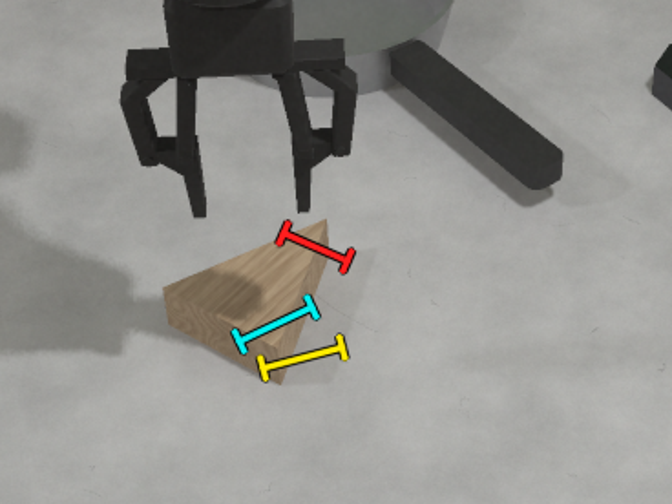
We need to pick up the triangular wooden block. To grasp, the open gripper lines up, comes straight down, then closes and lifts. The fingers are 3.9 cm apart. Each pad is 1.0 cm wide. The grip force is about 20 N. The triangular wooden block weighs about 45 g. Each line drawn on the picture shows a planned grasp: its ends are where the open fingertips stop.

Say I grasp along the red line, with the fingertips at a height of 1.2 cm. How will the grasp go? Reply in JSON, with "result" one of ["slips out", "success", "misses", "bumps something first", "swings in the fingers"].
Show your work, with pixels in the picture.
Open fingertips: (283, 233) and (347, 261)
Way in: clear.
The fingers overlap it by 1.3 cm from their tips.
Width at the pads: 1.1 cm
Once gripped, the pads press on it about 25° from head-on.
Weight: about 45 g
Center of mass: (258, 301), 4.7 cm horizontally from the middle of where it's gripped
The pads can hold that.
Answer: {"result": "success"}
